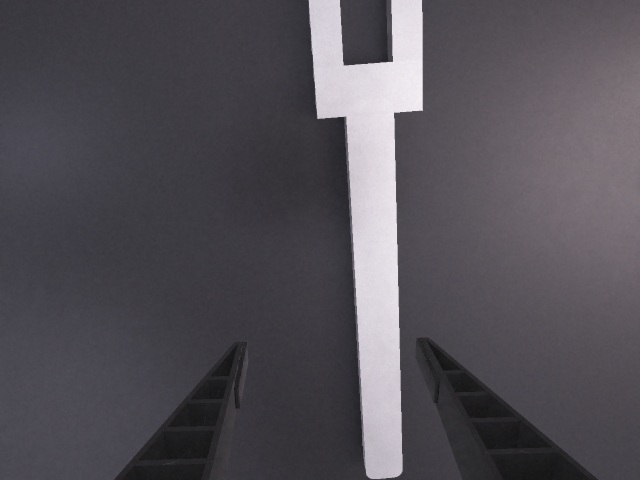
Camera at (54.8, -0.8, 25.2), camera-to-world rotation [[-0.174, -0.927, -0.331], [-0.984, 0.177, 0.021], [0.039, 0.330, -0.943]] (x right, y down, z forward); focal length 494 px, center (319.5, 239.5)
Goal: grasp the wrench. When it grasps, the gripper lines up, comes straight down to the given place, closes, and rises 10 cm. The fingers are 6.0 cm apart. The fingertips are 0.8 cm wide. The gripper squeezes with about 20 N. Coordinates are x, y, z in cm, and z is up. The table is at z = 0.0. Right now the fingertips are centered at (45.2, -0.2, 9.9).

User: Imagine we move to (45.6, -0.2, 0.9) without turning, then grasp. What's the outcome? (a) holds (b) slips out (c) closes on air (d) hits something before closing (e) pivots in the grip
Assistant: d

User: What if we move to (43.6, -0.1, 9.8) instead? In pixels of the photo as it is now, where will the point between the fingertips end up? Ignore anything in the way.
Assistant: (336, 386)

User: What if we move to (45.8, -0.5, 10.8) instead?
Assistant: (341, 347)

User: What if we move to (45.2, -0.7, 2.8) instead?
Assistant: (335, 270)
